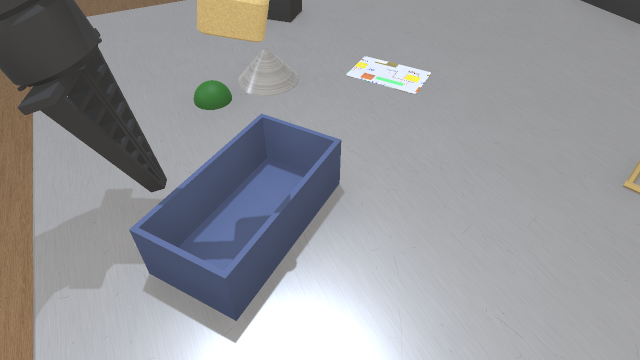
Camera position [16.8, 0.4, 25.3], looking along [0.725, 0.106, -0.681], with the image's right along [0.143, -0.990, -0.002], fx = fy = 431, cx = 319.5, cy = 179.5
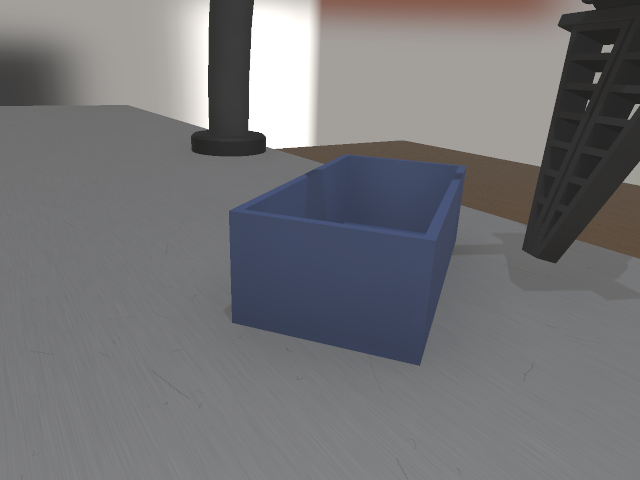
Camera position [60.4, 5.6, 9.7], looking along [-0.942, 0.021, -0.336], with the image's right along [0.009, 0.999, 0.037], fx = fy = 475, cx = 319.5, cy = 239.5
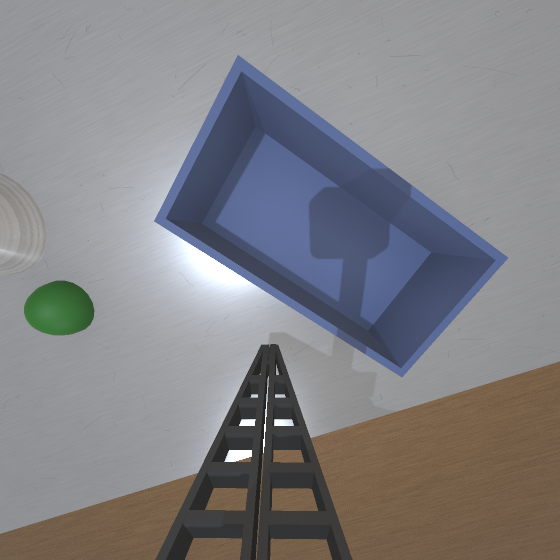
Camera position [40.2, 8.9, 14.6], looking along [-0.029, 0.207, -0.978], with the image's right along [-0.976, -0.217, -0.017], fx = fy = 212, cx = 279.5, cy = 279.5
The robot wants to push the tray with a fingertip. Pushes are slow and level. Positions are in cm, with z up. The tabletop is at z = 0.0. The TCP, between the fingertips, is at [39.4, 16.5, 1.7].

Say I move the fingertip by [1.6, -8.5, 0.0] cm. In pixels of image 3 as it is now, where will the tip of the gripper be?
[274, 216]

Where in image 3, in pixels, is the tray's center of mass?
[321, 238]

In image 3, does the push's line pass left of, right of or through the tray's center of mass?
Left of it

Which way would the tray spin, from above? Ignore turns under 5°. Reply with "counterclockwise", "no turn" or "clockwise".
clockwise

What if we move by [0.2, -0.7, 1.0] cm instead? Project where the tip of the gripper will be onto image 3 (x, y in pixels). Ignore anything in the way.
[268, 348]
